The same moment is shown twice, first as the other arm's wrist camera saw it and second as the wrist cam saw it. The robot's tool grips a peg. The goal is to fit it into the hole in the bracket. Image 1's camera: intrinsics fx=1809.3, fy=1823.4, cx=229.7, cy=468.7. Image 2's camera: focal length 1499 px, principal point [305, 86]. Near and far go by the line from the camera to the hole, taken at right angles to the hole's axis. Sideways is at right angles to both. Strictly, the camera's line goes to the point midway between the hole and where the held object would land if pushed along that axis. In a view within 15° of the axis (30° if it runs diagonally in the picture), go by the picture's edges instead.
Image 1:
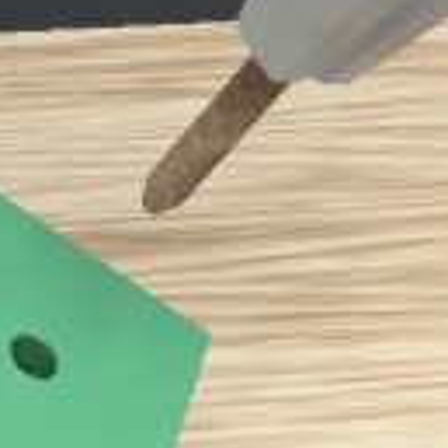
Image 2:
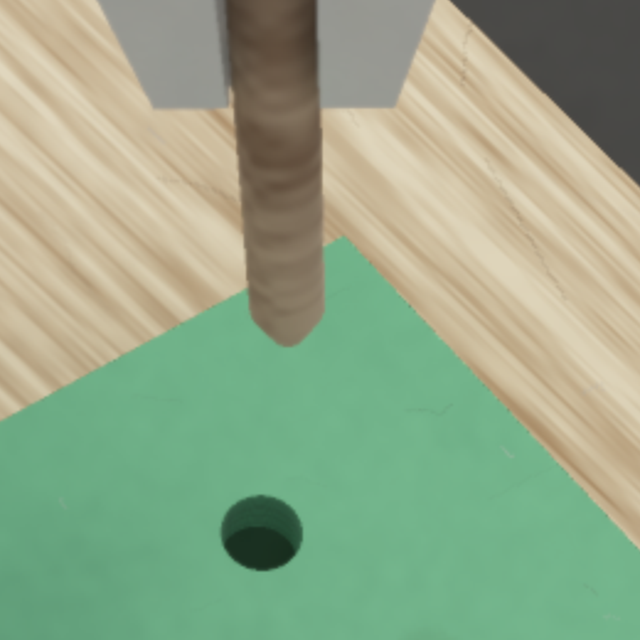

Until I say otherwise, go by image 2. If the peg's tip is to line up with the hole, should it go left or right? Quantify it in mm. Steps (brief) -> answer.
Tip at [288, 332], hole at [261, 532]
Gap along the axis ≈ 36.6 mm
Pushed straight in, it lands at [262, 538]
Its miss has a component of 1.6 px right
Scale that way ≈ 9.47 px/mm
Offset = 1.6 / 9.47 = 0.2 mm
So: left, 0.2 mm
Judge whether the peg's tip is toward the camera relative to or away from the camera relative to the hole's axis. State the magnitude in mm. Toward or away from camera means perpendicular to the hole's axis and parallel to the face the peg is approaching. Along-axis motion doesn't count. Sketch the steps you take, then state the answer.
Image 2: tip at [288, 332], hole at [261, 532]
Image 1: tip at [149, 206], hole at [34, 356]
Let g be the gap along the axis, d the offset away from image 2's camera, and s the offset to the right in image 2
s ≈ 0.2 mm
In image 2 it looks 17.0 mm out along the axis: 0.48 g + 0.88 d = 17.0
In image 1 it looks 27.7 mm out along the axis: 0.75 g - 0.35 d - 0.56 s = 27.7
Solving: g = 36.7 mm, d = -0.7 mm
So: toward, 0.7 mm
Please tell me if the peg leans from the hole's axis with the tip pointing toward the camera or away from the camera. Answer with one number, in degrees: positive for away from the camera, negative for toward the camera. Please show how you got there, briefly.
If it were straight, the peg would be seen about 36° from end-on
It's seen about 35° from end-on
Its rear end leans 36 - 35 = 1° toward the camera, so its tip points away from the camera
So: 1
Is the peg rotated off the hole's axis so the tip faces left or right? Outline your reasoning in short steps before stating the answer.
Tip at [288, 332]
30 mm back along its center line: [276, 94]
If it were straight, that would be at [318, 93]
The difference has a component of 40.9 px left
At about 13.49 px/mm, that's 40.9 / 13.49 = 3.0 mm
Its rear end leans asin(3.0 / 30) = 6° that way, so its tip points right
So: right
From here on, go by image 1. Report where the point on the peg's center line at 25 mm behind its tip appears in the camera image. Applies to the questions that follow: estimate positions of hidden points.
[253, 89]
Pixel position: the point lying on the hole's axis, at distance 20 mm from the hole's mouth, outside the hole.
[96, 279]
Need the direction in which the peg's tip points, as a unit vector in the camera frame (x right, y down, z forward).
[-0.60, 0.57, 0.56]
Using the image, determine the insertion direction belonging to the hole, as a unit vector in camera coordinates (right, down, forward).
[-0.54, 0.54, 0.64]
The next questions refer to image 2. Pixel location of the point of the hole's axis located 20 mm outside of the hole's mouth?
[274, 429]
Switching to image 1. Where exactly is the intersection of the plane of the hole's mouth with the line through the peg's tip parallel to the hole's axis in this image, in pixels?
[31, 353]
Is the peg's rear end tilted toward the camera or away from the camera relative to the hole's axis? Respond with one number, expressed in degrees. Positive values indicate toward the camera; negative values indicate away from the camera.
-5
